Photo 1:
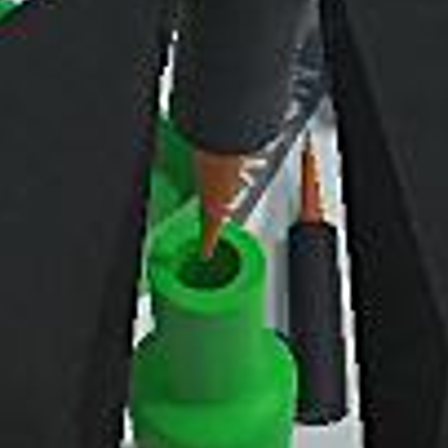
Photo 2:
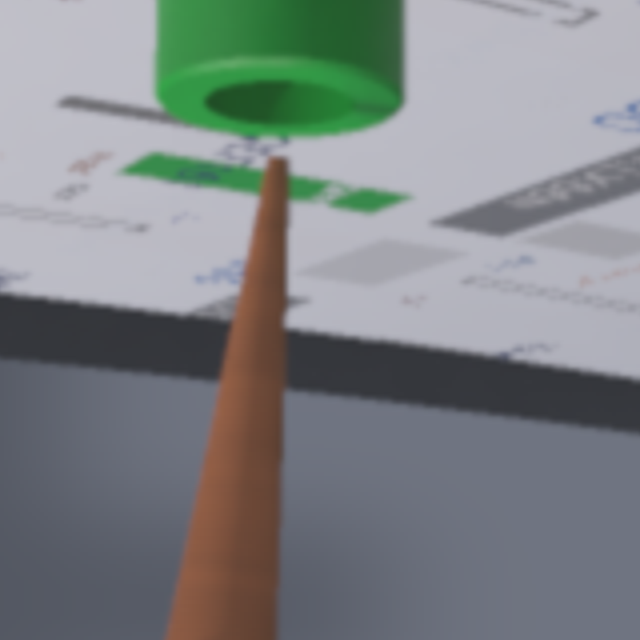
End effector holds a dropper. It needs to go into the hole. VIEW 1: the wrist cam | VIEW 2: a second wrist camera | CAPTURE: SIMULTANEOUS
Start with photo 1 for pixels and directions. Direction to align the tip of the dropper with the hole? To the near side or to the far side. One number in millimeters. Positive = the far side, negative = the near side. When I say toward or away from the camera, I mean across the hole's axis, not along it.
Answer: +1

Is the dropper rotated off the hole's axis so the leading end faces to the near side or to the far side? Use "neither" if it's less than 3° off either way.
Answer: neither

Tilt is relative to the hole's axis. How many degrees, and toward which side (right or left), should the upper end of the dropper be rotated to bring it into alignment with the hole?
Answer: 5.0° to the left

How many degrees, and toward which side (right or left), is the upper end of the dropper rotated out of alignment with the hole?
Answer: 5.0° to the right
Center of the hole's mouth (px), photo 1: [205, 262]
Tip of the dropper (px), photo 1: [205, 254]
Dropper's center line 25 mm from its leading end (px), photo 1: [219, 160]
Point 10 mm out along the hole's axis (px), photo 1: [204, 227]
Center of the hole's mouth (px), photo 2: [279, 103]
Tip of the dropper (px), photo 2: [278, 159]
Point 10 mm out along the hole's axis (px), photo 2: [276, 251]
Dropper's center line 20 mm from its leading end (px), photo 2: [243, 462]
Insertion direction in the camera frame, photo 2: [0.04, -1.00, 0.03]
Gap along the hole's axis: 4 mm
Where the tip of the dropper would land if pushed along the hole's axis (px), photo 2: [279, 99]
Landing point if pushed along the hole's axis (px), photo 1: [205, 268]

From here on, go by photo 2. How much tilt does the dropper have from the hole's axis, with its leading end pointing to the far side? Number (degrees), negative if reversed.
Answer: +1.7
